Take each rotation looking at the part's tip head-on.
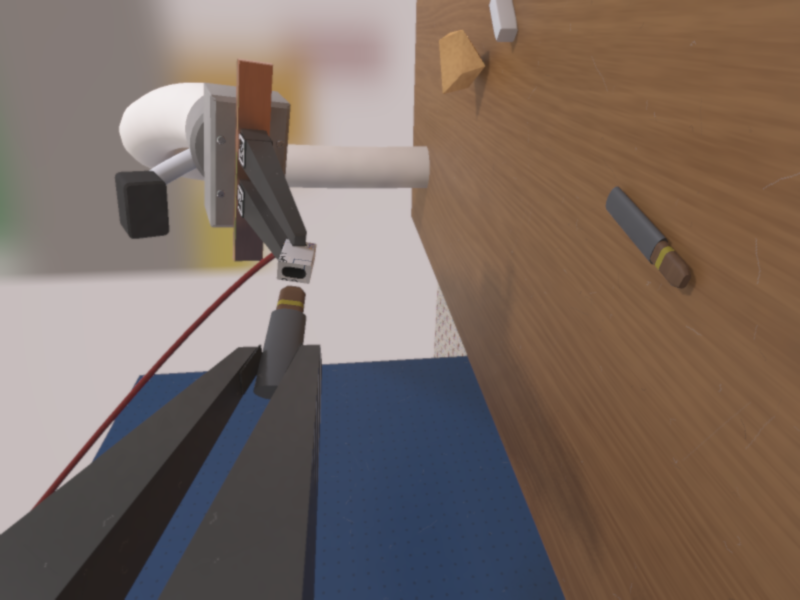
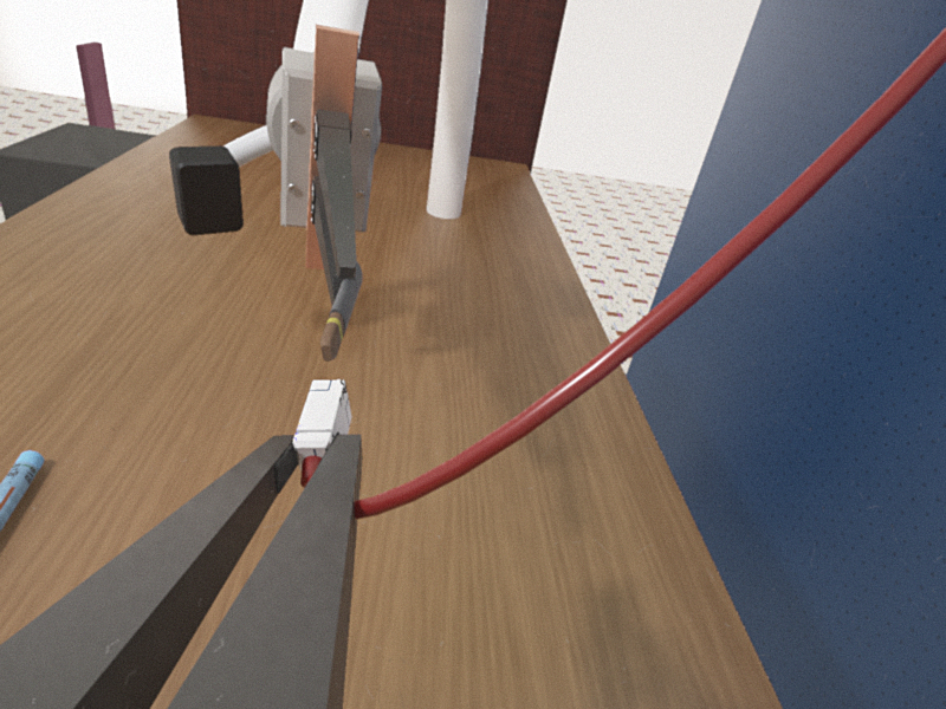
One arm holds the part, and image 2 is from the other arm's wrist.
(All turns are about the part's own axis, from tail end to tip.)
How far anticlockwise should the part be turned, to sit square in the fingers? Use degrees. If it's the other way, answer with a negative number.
-14
